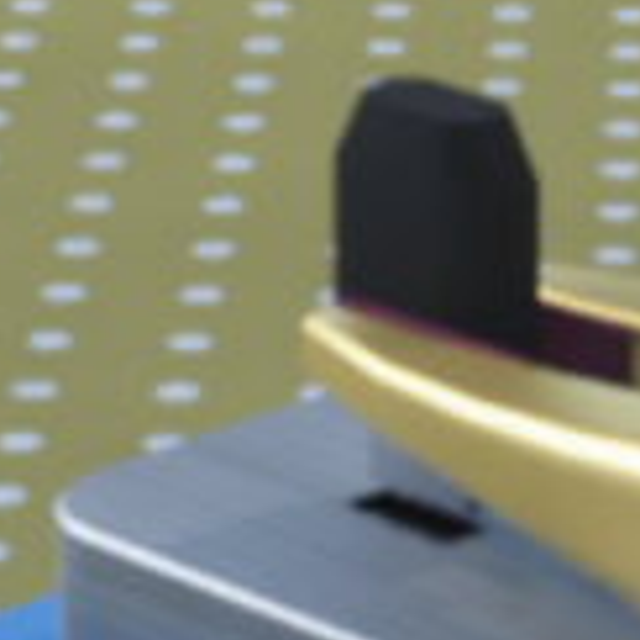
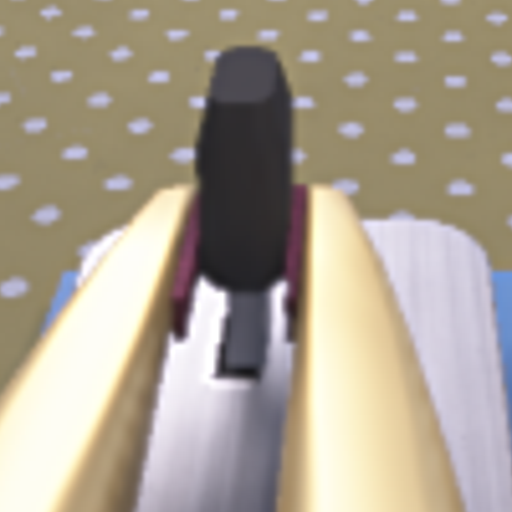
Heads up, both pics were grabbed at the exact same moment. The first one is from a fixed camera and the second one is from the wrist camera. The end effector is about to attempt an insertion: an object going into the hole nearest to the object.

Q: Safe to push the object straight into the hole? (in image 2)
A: Not yet. Shift the object 2 mm to the left and 1 mm away from the viewer. Then guide it straight in.
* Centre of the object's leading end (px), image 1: (436, 491)
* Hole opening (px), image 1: (416, 516)
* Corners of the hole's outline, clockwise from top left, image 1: (342, 504), (386, 488), (490, 528), (446, 544)
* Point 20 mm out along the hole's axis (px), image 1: (415, 289)
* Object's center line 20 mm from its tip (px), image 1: (435, 264)
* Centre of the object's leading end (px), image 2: (252, 334)
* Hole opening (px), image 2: (237, 345)
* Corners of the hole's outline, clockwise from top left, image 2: (221, 311), (263, 311), (254, 381), (209, 381)
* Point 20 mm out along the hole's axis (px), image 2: (231, 198)
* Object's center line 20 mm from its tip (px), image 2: (247, 186)
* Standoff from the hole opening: 2 mm
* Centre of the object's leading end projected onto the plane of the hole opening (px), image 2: (253, 348)
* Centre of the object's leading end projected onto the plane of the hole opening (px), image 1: (436, 511)
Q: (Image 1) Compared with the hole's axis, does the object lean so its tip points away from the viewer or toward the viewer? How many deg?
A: 0 degrees
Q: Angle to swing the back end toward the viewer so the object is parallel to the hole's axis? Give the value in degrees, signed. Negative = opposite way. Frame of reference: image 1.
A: 0
